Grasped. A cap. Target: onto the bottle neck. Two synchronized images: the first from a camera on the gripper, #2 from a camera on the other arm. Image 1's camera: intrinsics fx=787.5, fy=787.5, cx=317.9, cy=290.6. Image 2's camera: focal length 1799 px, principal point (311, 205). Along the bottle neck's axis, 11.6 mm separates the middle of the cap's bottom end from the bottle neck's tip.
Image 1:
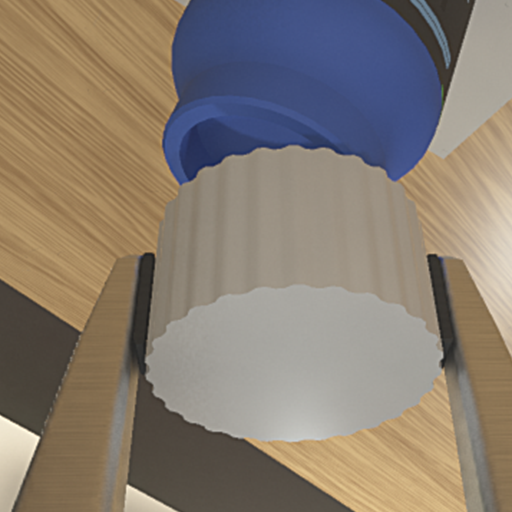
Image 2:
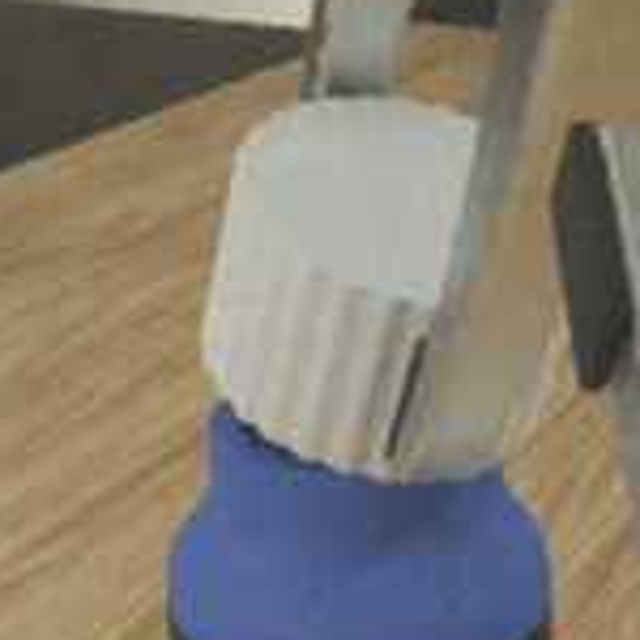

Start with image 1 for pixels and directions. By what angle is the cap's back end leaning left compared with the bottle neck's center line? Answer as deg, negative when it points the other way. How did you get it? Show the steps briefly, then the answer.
Leading end at (291, 243)
20 mm back along its center line: (294, 334)
If it were straight, that would be at (254, 337)
The difference has a component of 34.4 px right
At about 5.95 px/mm, that's 34.4 / 5.95 = 5.8 mm
Its back end leans asin(5.8 / 20) = 17° that way, so its leading end points left
=> -17
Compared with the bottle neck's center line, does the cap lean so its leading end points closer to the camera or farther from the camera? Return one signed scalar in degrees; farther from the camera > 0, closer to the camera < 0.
+12
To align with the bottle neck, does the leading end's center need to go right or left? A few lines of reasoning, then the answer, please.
Leading end at (291, 243), bottle neck at (265, 182)
Gap along the axis ≈ 11.6 mm
Pushed straight on, it lands at (309, 194)
Its miss has a component of 45.9 px right
Scale that way ≈ 5.29 px/mm
Offset = 45.9 / 5.29 = 8.7 mm
=> left
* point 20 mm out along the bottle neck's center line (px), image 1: (229, 267)
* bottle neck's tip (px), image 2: (355, 414)
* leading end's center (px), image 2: (372, 361)
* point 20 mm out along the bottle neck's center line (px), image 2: (352, 282)
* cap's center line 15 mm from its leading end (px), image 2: (396, 273)
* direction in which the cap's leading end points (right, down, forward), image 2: [-0.19, 0.82, 0.55]
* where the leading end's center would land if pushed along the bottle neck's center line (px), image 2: (373, 439)
